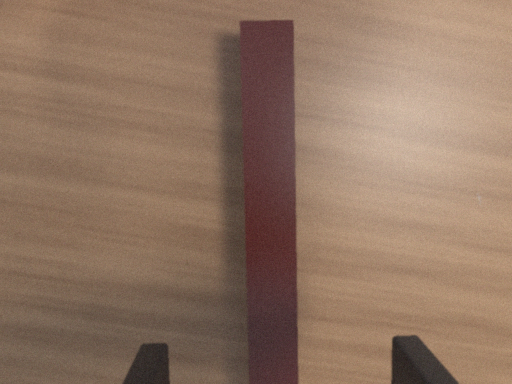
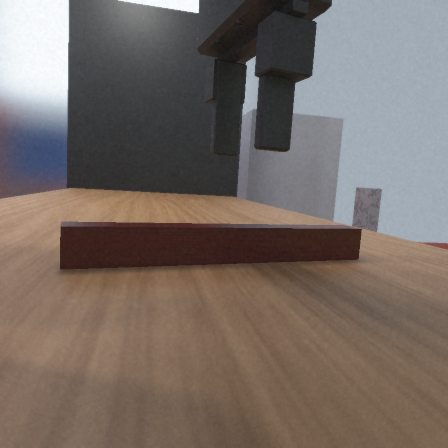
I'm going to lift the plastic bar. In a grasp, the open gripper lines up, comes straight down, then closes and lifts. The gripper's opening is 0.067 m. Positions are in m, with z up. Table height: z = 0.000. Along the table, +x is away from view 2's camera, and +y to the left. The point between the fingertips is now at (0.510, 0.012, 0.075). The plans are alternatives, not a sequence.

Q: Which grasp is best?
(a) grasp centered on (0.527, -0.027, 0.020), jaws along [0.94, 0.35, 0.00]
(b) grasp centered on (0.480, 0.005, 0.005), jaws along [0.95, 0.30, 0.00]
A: (a)
